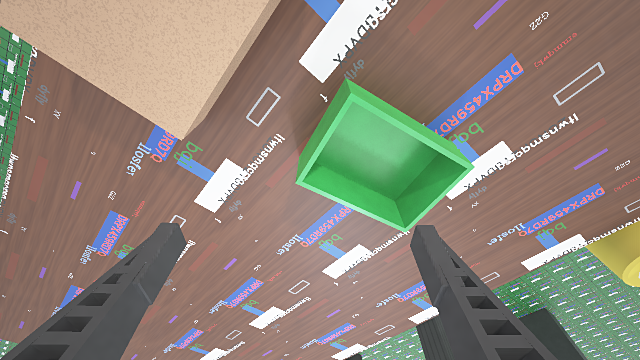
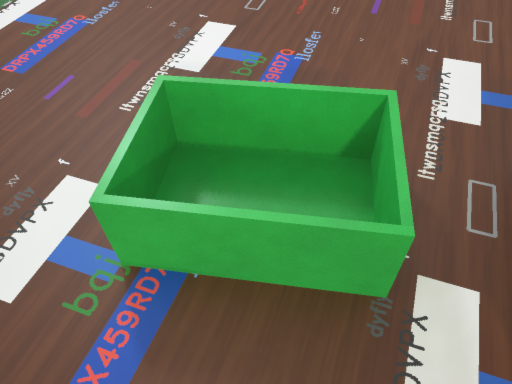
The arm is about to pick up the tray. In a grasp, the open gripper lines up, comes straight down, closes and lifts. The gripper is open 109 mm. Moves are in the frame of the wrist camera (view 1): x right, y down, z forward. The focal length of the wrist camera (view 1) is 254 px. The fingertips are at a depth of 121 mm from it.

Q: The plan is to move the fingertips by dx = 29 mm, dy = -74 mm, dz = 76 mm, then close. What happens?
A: A finger hits the tray on the way in.

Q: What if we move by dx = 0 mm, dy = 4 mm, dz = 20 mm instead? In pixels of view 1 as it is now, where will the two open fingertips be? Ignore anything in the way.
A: (202, 233) and (399, 235)

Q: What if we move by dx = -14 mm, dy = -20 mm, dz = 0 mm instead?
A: (153, 190) and (382, 192)

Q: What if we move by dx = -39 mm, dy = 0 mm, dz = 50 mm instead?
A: (165, 218) and (327, 219)

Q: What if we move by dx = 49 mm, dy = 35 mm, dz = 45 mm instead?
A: (294, 272) and (461, 273)

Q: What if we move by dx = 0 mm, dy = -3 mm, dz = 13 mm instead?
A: (196, 222) and (403, 223)

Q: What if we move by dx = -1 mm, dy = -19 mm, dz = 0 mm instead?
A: (181, 193) and (410, 195)

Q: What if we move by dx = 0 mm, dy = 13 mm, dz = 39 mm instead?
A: (216, 240) and (390, 242)
